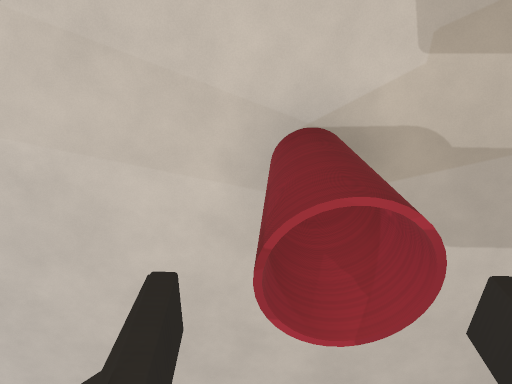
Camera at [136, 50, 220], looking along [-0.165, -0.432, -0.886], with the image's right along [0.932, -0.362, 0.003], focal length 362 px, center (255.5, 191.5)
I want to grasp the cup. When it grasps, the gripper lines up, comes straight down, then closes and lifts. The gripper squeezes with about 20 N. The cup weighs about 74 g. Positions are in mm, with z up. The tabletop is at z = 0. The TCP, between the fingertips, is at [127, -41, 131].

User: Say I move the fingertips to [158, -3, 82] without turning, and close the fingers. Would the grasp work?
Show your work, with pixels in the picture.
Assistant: Open fingertips: [232, 120] and [481, 124]
Their height above the table: 82 mm
Way in: clear.
Between the pads: nothing. They close 5 mm to the side of it.
Answer: No.
